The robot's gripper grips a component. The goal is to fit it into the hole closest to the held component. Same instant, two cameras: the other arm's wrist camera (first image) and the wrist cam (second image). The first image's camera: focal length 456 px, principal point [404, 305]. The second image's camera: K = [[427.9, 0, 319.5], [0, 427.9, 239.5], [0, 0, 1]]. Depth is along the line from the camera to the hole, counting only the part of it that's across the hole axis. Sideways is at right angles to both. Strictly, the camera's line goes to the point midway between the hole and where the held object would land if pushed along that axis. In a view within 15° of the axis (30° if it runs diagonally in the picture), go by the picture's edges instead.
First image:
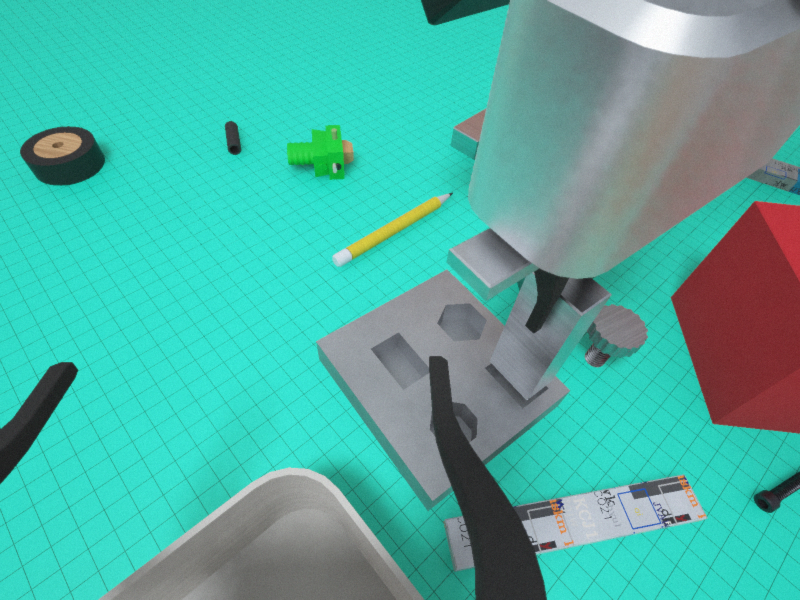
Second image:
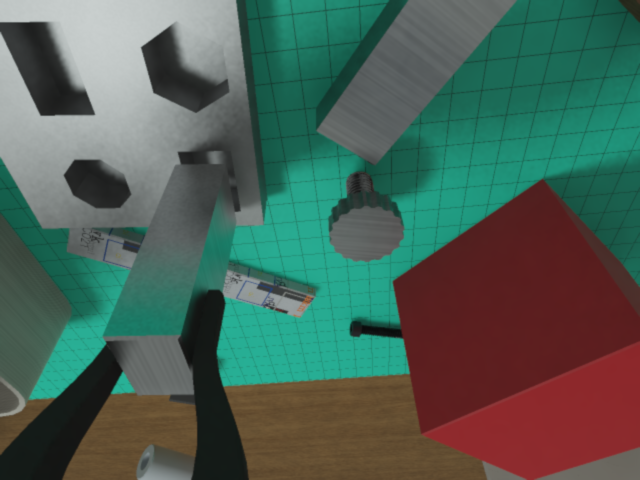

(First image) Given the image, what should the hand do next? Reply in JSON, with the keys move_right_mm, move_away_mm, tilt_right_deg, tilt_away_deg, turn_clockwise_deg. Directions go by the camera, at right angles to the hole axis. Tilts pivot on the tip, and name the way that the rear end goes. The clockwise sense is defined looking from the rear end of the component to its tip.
{"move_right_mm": 0.0, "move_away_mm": 0.0, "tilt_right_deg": 0, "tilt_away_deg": 0, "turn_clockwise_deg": 0}

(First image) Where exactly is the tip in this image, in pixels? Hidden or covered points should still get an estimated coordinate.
[519, 372]

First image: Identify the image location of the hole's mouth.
[516, 378]

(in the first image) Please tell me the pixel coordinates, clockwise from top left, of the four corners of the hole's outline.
[484, 367], [510, 349], [548, 388], [522, 408]

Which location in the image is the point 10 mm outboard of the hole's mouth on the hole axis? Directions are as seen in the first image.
[521, 368]

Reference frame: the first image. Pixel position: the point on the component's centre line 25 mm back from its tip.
[533, 346]

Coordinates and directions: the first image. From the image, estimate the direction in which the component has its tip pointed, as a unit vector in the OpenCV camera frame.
[-0.06, 0.59, 0.80]

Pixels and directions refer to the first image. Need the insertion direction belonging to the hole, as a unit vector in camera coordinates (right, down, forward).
[-0.06, 0.59, 0.80]

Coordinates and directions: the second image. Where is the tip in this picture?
[208, 193]

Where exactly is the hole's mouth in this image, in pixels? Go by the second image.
[211, 183]

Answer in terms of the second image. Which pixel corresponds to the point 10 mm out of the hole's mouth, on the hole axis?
[206, 199]

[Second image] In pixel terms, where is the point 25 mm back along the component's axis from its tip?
[194, 238]

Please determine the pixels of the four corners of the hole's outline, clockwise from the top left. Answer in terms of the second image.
[177, 151], [230, 151], [241, 211], [193, 212]

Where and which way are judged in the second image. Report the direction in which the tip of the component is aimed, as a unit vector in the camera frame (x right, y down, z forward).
[-0.02, -0.68, 0.74]

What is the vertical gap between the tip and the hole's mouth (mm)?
6.6

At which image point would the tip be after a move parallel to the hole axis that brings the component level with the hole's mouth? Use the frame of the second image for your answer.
[211, 183]

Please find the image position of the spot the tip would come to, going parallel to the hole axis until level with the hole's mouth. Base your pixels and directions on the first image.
[516, 378]

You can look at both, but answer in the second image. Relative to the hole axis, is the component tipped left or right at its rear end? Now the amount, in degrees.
0°
